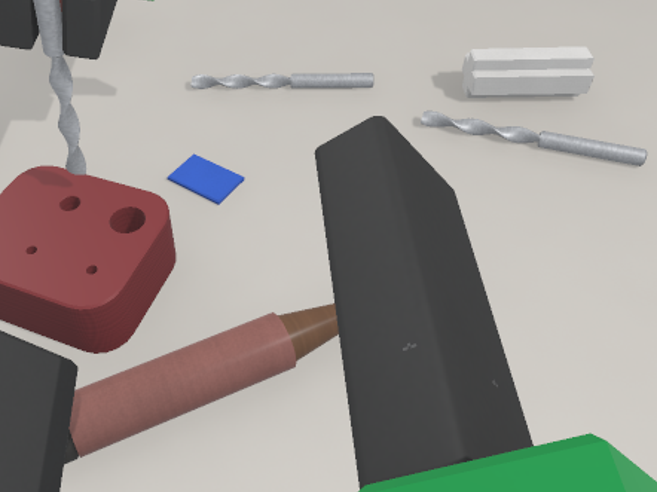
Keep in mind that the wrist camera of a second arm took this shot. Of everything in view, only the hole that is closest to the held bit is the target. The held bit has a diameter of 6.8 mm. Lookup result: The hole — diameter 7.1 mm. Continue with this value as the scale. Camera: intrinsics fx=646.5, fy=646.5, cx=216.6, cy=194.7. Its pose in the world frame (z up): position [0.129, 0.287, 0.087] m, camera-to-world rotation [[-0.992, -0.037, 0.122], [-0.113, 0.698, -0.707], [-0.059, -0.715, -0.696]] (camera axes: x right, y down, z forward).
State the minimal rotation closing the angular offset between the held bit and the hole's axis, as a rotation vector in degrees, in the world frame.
[-1, 4, 0]
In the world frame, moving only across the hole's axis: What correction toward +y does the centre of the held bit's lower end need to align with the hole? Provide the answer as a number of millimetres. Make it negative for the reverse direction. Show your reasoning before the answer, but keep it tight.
Move to the right ≈ -5.3 mm, along [-0.90, -0.44, 0.00]
Move further from the camera ≈ -4.9 mm, along [0.44, -0.90, 0.00]
y: -5.3 × -0.44 + -4.9 × -0.9 = 6.7 mm
Answer: 6.7
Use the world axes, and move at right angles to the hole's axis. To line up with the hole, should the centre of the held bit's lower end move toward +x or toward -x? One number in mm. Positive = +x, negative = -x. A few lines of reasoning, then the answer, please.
Move to the right ≈ -5.3 mm, along [-0.90, -0.44, 0.00]
Move further from the camera ≈ -4.9 mm, along [0.44, -0.90, 0.00]
x: -5.3 × -0.9 + -4.9 × 0.44 = 2.6 mm
Answer: 2.6
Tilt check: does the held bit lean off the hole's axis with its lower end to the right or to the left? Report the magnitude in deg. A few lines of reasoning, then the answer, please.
Lower end at (77, 171)
50 mm back along its center line: (53, 41)
If it were straight, that would be at (40, 42)
The difference has a component of 13.0 px to the right
At about 3.56 px/mm, that's 13.0 / 3.56 = 3.7 mm
Its top leans asin(3.7 / 50) = 4° that way, so its lower end points to the left
Answer: 4 degrees left
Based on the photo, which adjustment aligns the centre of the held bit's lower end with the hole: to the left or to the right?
Left
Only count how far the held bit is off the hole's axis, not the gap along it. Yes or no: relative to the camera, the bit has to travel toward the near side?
Yes
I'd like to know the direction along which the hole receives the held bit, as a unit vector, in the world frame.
[0.00, 0.00, -1.00]
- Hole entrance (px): (70, 203)
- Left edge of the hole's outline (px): (59, 206)
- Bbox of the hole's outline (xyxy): [59, 195, 80, 210]
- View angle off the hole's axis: 48 degrees
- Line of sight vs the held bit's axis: 49 degrees
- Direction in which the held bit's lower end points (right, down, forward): [-0.02, 0.72, 0.70]
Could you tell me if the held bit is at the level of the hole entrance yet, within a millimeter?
No
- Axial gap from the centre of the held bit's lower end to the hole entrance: 8.7 mm
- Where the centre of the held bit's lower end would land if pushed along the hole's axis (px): (82, 189)
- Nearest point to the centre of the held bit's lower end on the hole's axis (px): (64, 184)
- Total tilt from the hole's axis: 4 degrees
